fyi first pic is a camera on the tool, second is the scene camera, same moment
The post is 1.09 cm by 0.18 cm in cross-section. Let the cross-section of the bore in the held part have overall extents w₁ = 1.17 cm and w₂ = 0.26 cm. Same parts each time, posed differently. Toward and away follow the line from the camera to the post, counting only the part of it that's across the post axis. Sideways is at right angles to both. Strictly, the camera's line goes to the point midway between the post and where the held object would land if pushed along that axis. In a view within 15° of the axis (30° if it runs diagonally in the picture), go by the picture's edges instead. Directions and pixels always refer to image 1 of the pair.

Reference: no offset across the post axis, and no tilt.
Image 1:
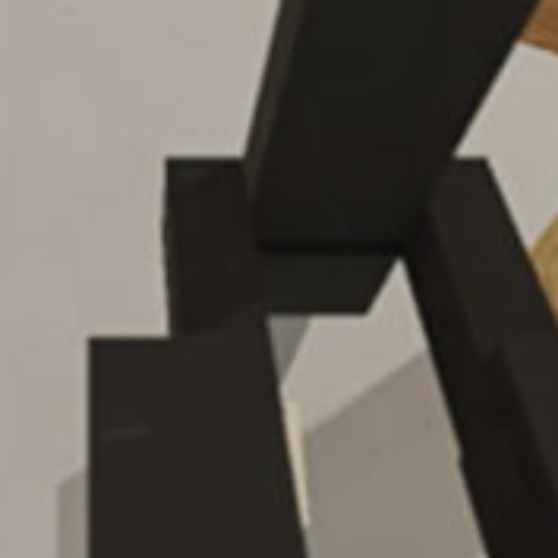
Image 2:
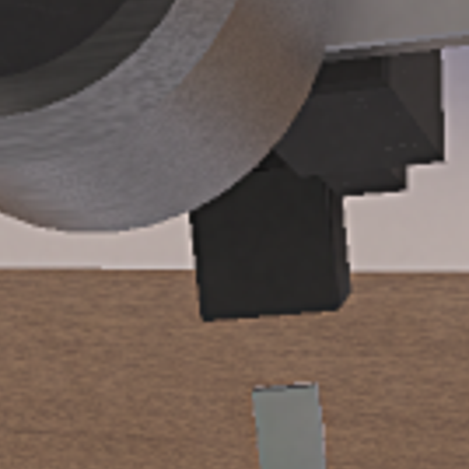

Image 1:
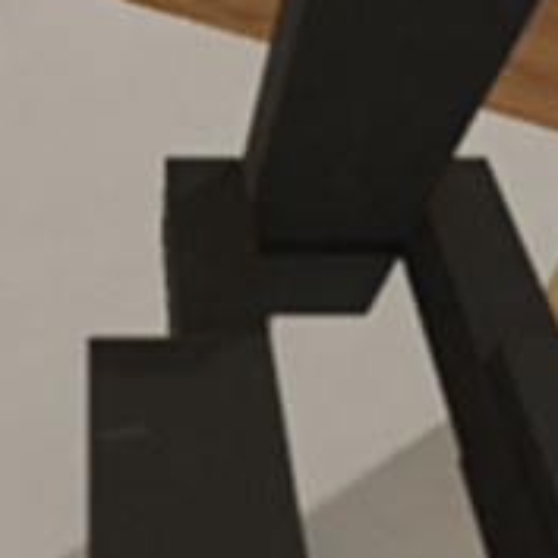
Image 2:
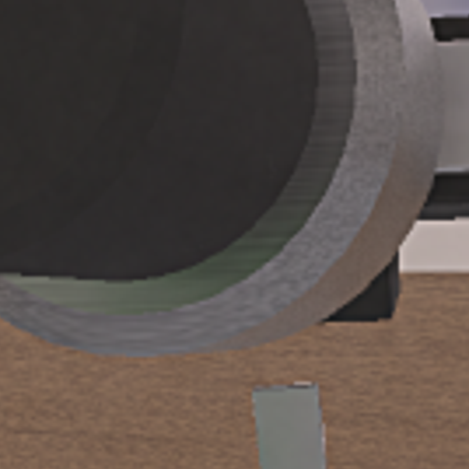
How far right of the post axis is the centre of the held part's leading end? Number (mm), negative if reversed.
7.8

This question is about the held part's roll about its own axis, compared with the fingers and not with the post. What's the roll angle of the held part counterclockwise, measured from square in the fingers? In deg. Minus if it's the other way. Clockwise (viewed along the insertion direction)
0

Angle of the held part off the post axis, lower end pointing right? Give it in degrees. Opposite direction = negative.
-5

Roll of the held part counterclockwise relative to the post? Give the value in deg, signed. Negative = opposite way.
1

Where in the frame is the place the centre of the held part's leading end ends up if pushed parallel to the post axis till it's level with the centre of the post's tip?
[288, 316]

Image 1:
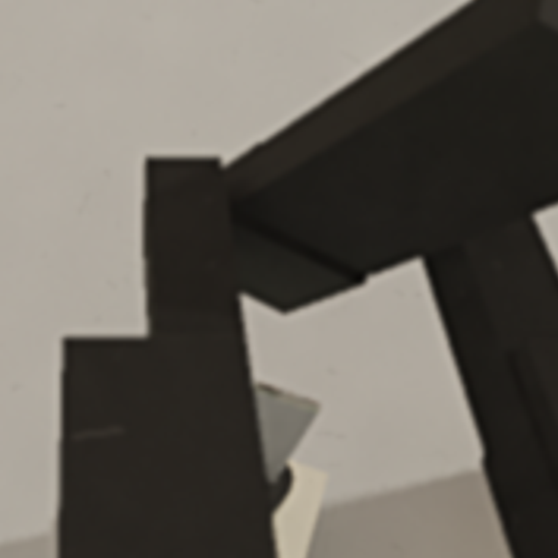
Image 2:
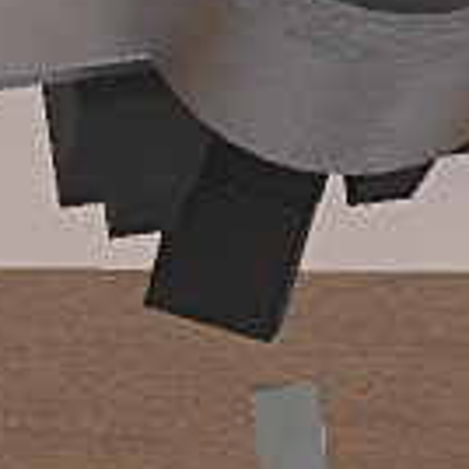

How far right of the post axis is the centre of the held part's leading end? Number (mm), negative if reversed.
-15.2

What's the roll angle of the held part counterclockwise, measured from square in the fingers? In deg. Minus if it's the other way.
-21

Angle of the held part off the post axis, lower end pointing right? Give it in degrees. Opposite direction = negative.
-22

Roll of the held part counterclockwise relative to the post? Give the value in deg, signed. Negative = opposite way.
1

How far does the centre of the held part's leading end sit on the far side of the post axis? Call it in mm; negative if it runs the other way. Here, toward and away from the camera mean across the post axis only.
17.2

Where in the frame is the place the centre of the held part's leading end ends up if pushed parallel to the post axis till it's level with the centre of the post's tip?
[234, 270]

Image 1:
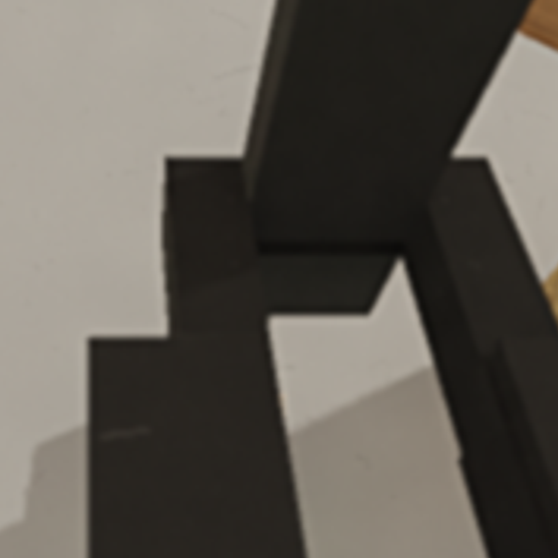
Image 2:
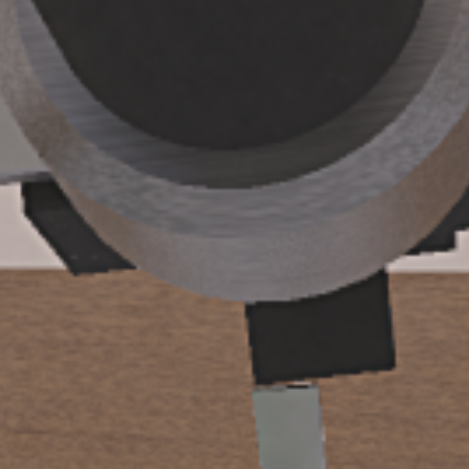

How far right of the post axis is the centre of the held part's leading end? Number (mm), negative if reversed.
6.9

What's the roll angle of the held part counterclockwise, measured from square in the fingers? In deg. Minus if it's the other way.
0

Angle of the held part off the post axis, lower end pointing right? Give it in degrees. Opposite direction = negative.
1

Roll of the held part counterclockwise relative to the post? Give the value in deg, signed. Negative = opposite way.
8

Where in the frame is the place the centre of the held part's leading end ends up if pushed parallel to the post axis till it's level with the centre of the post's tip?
[294, 283]
